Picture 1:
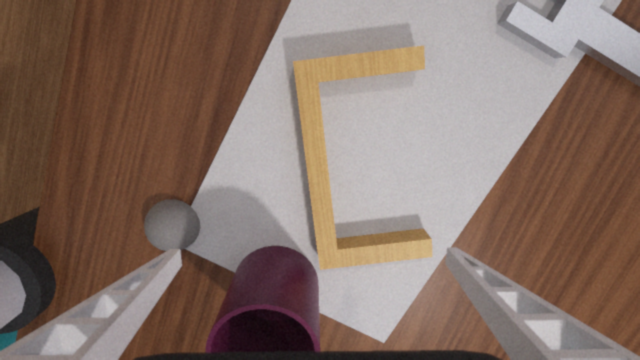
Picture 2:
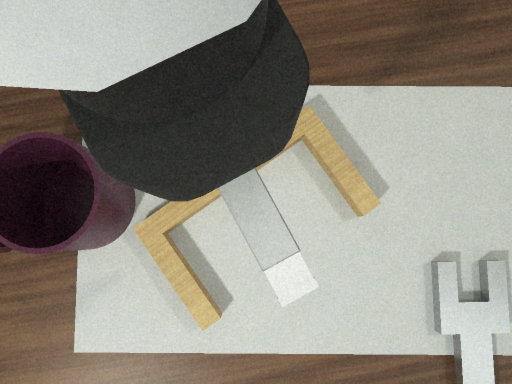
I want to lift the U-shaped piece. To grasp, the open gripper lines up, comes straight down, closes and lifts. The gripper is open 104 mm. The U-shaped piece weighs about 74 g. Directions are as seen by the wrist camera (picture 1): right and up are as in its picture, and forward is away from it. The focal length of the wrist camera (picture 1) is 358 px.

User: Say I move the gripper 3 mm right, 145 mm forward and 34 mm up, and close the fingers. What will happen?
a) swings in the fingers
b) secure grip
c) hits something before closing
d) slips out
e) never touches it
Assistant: b
